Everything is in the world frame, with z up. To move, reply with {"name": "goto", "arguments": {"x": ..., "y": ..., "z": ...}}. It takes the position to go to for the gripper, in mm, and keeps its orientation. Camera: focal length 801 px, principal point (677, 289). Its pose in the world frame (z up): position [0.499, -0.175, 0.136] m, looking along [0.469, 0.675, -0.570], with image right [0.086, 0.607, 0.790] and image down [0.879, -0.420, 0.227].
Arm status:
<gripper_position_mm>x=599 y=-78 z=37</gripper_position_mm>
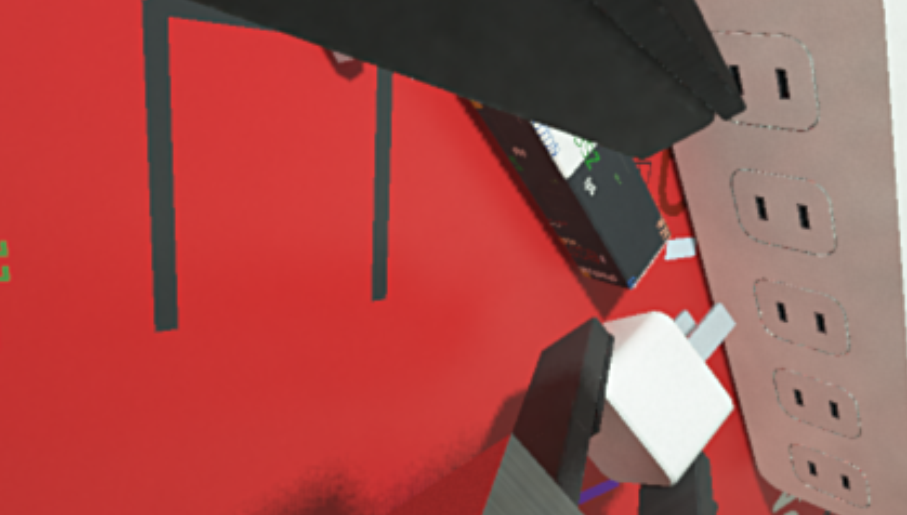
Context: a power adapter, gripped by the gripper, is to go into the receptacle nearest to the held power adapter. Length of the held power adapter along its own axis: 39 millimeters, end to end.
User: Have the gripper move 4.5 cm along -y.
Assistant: {"name": "goto", "arguments": {"x": 599, "y": -123, "z": 37}}
